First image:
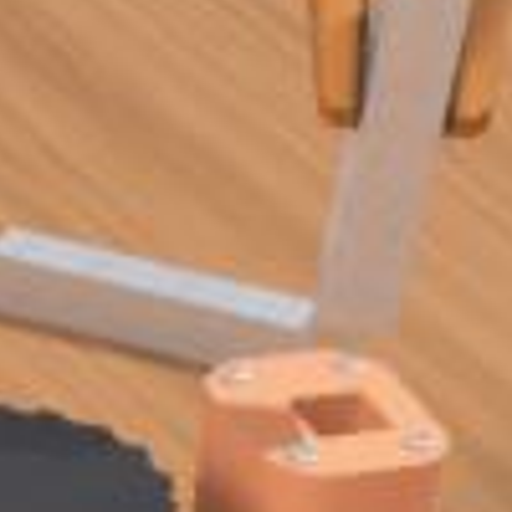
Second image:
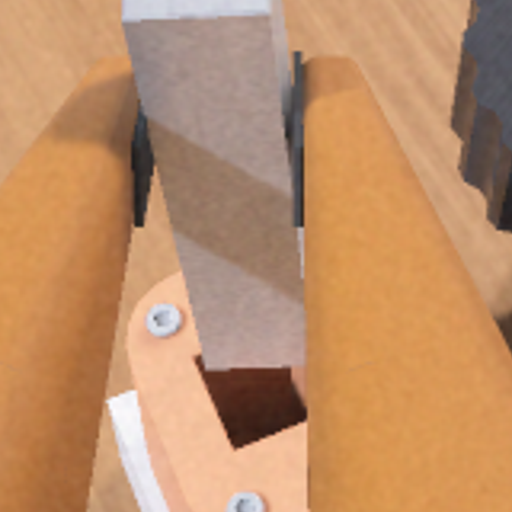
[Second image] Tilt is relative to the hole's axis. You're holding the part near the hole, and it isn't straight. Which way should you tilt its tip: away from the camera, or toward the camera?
away
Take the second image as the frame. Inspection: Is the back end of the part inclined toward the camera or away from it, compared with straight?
The back end is inclined 3.5° away from the camera.
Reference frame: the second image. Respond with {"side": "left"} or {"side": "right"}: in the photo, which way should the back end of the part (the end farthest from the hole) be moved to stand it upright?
{"side": "right"}
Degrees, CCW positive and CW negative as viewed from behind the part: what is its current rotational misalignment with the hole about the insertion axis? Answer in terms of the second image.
-23.3°
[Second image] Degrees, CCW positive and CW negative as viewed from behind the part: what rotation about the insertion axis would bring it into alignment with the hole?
23.3°
